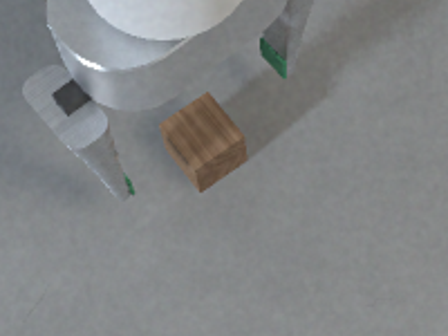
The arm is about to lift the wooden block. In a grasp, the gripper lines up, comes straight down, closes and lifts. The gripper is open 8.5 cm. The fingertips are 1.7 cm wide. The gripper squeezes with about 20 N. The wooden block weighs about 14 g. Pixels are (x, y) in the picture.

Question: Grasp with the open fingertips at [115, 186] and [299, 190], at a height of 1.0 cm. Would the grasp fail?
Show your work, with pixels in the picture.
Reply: Way in: clear.
The fingers overlap it by 1.8 cm from their tips.
They meet a corner or a slope.
That's too steep for friction to hold.
Answer: Yes.
